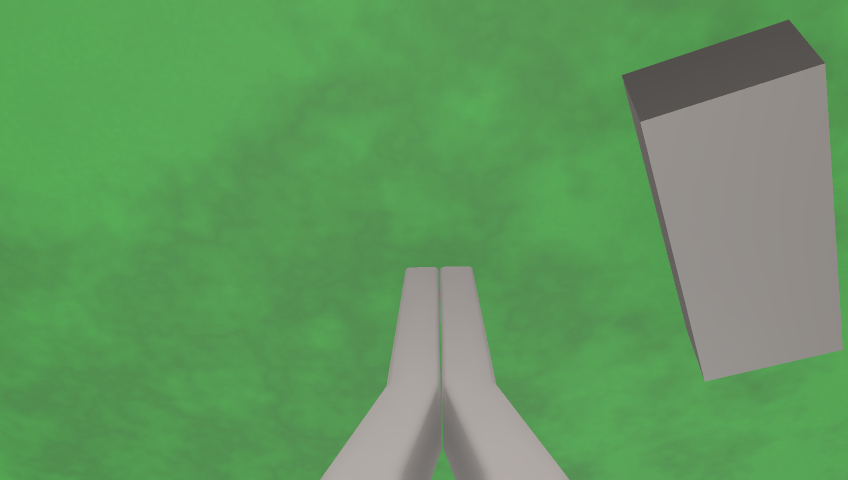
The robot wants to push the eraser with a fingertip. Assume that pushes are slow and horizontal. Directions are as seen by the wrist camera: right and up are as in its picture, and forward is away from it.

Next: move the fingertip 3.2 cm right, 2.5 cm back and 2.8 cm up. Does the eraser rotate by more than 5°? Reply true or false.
true
